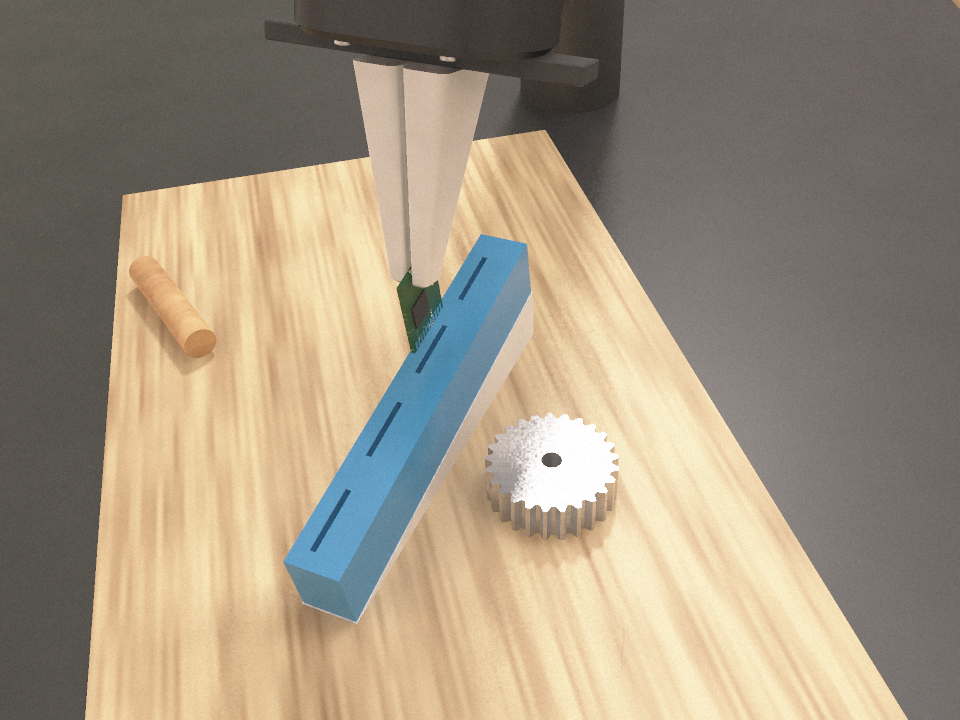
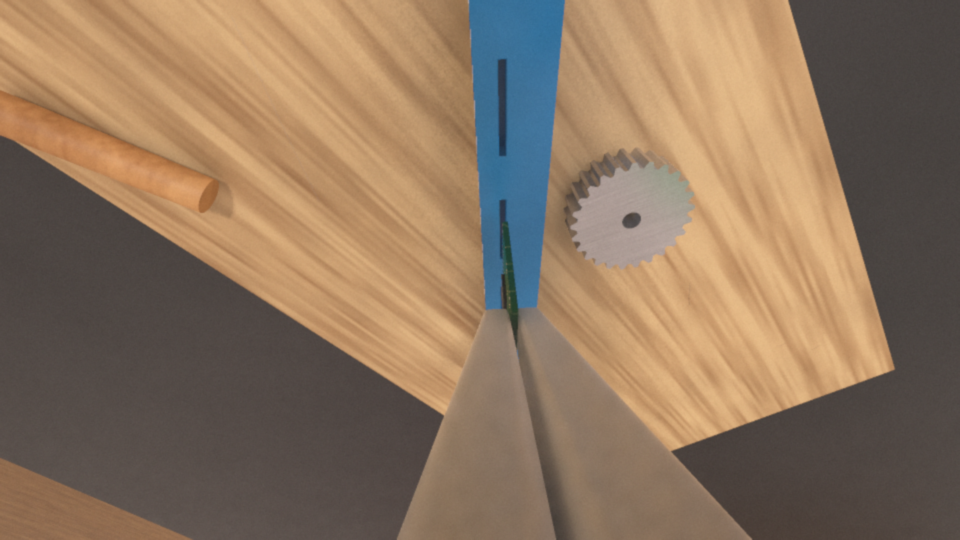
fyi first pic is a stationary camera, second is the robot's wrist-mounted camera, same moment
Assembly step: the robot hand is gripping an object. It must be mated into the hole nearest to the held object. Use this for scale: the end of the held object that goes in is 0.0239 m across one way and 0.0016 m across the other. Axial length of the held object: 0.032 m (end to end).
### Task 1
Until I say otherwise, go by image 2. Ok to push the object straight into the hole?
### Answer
Yes. It's lined up and straight, so push it straight in.
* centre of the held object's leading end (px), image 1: [427, 329]
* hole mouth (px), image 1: [431, 348]
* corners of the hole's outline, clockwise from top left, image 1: [442, 324], [447, 325], [419, 373], [414, 371]
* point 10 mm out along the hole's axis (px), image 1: [427, 330]
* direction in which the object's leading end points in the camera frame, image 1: [0.10, 0.65, 0.75]
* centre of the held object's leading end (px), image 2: [505, 252]
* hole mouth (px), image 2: [503, 231]
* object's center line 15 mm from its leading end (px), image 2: [508, 289]
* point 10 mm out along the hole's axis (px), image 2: [505, 252]
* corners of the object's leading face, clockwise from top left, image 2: [502, 221], [507, 221], [507, 279], [502, 279]
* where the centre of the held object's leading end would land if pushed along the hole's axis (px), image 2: [503, 231]
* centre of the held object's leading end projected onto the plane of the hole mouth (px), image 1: [431, 348]
